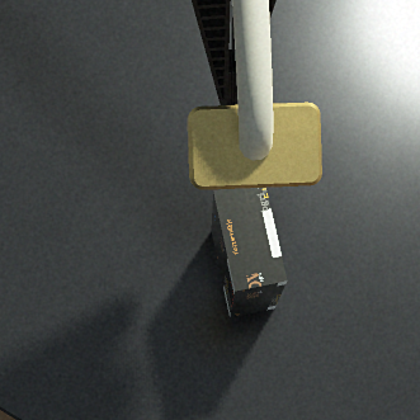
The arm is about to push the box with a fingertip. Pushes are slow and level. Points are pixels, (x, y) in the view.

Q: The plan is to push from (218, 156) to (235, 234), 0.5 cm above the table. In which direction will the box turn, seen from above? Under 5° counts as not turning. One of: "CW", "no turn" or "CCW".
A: no turn
